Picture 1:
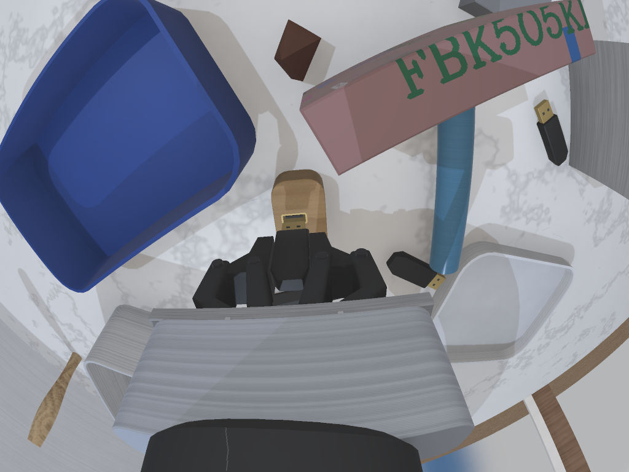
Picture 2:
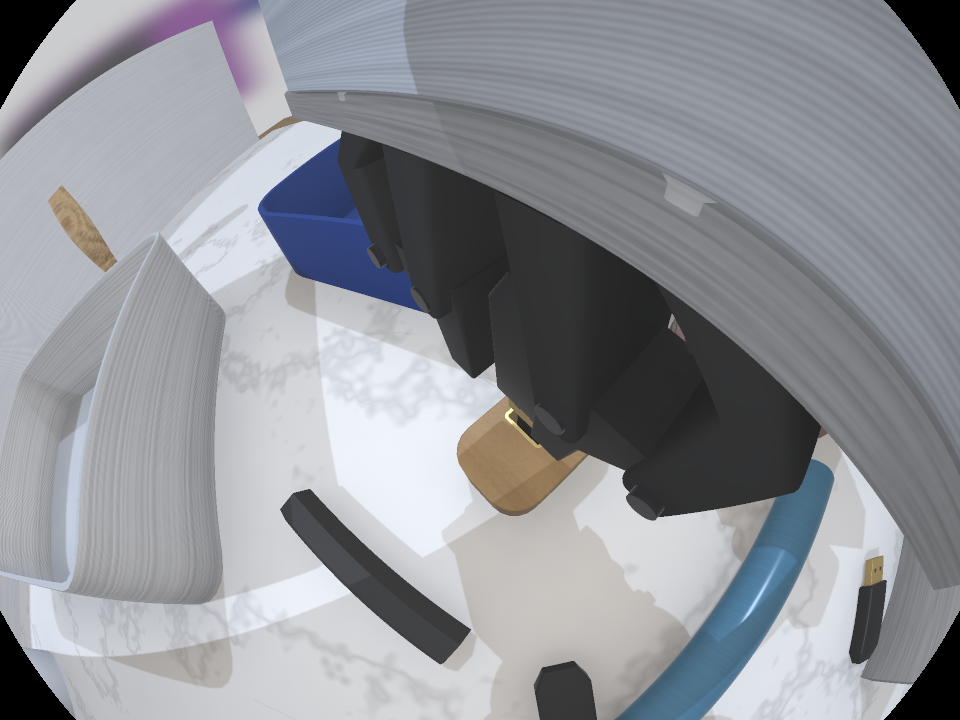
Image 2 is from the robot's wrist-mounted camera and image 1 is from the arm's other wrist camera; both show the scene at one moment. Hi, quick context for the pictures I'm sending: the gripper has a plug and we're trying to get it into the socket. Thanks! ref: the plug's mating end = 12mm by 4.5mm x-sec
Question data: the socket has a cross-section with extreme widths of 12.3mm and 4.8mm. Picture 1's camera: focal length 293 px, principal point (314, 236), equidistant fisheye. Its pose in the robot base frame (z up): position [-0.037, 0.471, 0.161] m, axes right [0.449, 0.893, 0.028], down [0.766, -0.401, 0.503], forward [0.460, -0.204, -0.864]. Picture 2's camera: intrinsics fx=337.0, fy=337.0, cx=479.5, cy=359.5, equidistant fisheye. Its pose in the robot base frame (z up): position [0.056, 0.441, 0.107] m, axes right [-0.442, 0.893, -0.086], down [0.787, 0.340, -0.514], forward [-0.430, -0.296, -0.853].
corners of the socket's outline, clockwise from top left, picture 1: (282, 216), (305, 214), (305, 221), (283, 223)
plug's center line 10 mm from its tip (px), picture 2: (532, 399)
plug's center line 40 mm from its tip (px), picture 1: (291, 271)
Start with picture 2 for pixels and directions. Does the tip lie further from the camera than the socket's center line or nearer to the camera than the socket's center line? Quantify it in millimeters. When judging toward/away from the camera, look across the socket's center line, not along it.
nearer, 0.1 mm
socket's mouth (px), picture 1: (294, 219)
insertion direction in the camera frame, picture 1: [-0.03, -0.50, 0.86]
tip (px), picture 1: (294, 225)
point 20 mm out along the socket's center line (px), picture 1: (293, 237)
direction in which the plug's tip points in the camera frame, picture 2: [0.09, 0.51, 0.85]
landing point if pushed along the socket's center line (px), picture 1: (294, 219)
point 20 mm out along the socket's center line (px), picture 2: (532, 394)
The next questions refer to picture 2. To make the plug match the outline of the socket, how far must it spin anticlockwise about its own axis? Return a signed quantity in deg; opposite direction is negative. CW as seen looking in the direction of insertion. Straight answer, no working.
0
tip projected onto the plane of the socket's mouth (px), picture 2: (528, 425)
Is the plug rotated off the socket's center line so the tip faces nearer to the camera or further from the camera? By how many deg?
0°
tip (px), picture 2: (530, 415)
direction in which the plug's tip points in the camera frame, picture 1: [-0.03, -0.50, 0.86]
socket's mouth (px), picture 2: (528, 424)
